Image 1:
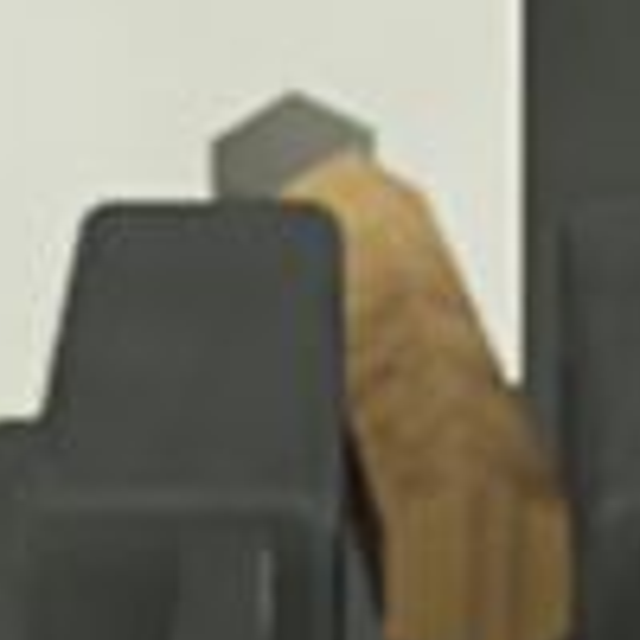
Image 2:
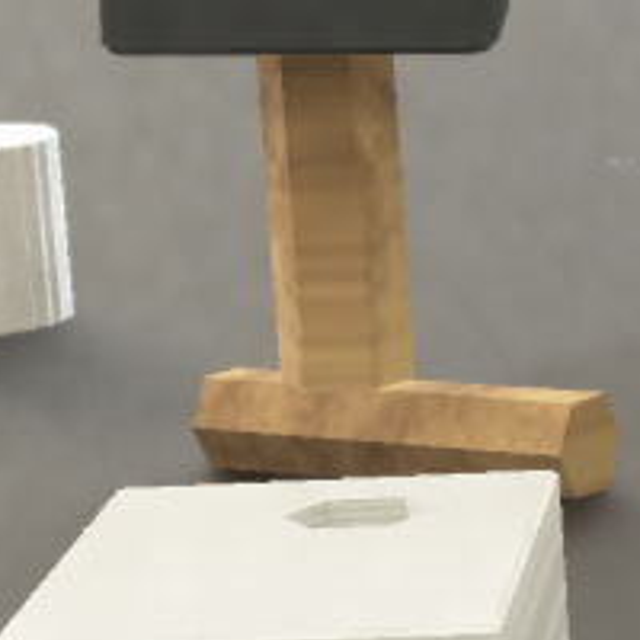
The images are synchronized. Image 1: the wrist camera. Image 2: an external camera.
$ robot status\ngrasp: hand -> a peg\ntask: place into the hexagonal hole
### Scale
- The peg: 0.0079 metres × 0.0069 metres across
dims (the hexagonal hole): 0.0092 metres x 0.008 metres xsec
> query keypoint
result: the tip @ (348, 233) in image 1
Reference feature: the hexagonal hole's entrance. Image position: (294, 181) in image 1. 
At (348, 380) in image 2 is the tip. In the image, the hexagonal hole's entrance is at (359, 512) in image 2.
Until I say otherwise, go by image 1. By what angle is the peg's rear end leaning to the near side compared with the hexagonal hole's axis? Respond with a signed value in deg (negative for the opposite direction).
0

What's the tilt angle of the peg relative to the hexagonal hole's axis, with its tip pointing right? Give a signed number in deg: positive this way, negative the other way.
0

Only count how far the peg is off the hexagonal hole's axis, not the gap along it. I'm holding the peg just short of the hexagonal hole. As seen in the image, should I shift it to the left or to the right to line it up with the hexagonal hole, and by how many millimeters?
To the left, 2 mm

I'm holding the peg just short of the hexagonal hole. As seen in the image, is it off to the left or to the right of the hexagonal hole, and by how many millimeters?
To the right, 2 mm
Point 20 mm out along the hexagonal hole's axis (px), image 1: (352, 354)
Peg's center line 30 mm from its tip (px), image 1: (463, 536)
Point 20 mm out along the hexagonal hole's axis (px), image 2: (334, 170)
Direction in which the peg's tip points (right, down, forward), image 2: [0.05, 0.96, 0.27]
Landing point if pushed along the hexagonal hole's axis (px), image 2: (357, 507)
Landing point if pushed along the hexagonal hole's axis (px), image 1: (326, 173)
